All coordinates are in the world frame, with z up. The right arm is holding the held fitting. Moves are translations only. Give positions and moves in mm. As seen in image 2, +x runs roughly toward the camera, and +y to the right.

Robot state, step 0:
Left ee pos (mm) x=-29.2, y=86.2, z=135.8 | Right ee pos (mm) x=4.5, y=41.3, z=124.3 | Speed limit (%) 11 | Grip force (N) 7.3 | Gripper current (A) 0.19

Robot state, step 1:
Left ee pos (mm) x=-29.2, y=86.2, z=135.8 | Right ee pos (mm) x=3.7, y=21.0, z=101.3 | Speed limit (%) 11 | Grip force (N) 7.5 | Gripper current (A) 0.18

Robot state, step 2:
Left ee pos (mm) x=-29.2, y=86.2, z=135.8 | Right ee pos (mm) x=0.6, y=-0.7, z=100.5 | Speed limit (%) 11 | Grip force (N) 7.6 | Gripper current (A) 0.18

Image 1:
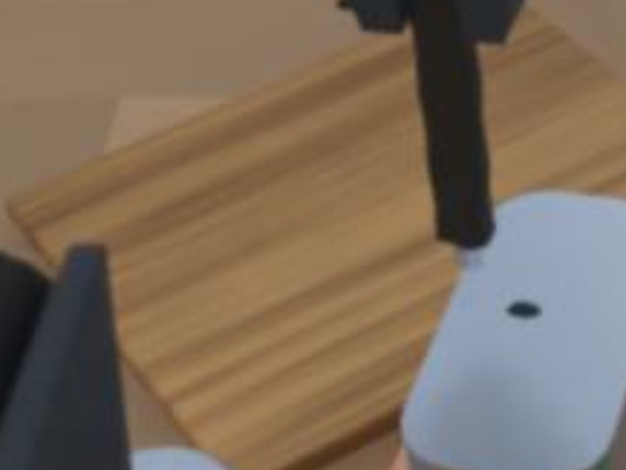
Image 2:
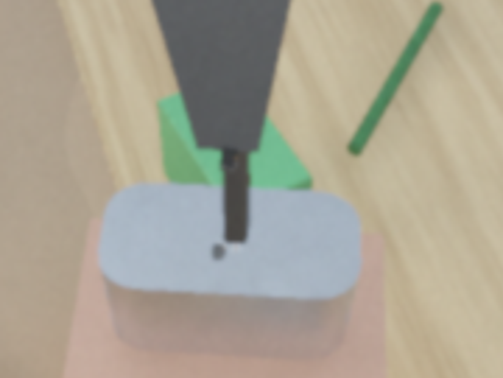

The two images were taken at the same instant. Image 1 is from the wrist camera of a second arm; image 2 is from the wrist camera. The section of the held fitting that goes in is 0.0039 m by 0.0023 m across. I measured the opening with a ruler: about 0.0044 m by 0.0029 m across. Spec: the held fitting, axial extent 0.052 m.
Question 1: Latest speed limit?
11%

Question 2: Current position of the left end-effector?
x=-29.2, y=86.2, z=135.8

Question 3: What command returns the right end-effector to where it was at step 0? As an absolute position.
x=4.5, y=41.3, z=124.3

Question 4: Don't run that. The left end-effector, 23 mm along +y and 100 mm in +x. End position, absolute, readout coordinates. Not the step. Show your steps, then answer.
Now at x=-29.2, y=86.2, z=135.8
Move by x=100.0, y=23.0, z=0.0
x: -29.2 + 100.0 = 70.8
y: 86.2 + 23.0 = 109.2
z: 135.8 + 0.0 = 135.8
=> x=70.8, y=109.2, z=135.8
